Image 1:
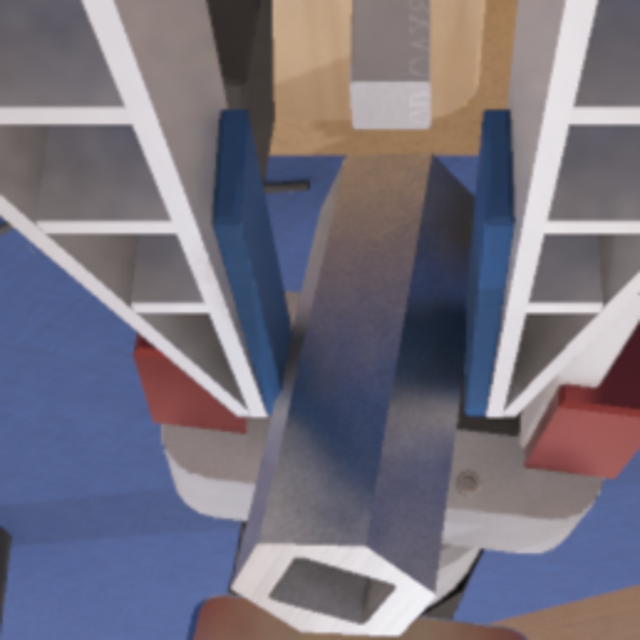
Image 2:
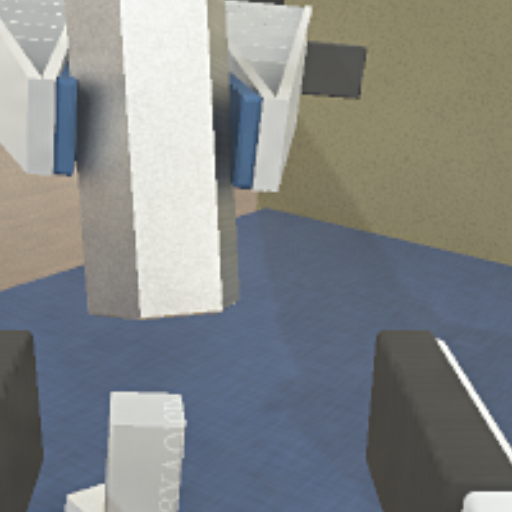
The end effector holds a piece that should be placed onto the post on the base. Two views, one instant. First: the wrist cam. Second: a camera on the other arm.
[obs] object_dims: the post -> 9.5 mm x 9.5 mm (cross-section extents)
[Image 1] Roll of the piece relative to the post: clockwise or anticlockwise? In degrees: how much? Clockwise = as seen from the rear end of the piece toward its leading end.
clockwise, 20.0°
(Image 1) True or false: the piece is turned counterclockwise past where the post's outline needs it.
False
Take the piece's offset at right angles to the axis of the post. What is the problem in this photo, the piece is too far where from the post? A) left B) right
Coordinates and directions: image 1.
B
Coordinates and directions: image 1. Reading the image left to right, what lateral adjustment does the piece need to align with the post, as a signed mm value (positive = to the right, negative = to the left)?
-1 mm
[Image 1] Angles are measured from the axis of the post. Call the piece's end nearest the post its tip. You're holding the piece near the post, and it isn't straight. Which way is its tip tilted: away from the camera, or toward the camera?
away
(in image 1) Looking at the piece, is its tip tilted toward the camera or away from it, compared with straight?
away
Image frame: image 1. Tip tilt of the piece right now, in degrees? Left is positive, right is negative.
-7.3°
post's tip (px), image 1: (390, 106)
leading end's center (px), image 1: (401, 206)
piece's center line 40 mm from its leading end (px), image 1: (348, 499)
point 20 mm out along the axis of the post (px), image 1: (389, 252)
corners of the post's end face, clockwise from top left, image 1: (349, 82), (430, 82), (429, 129), (353, 129)
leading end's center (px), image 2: (165, 308)
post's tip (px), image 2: (147, 408)
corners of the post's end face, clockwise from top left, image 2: (110, 391), (181, 394), (186, 427), (110, 424)
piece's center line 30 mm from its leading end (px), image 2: (150, 59)
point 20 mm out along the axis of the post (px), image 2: (158, 262)
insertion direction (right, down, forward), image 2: [-0.09, 0.92, 0.37]
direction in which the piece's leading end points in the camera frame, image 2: [0.05, 0.99, 0.15]
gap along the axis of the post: 14 mm
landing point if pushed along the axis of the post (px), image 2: (157, 409)
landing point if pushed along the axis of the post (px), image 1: (401, 106)
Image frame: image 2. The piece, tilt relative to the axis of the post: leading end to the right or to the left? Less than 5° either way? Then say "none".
right
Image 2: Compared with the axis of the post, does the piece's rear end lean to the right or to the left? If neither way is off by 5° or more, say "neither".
left
